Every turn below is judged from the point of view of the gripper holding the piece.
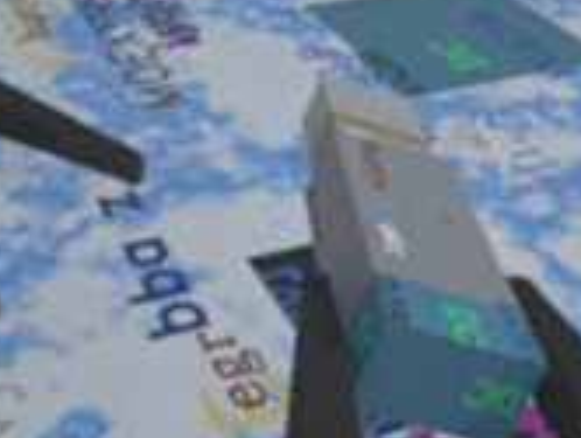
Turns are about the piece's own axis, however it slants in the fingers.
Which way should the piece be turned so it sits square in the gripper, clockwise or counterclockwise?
counterclockwise
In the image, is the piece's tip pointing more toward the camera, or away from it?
away
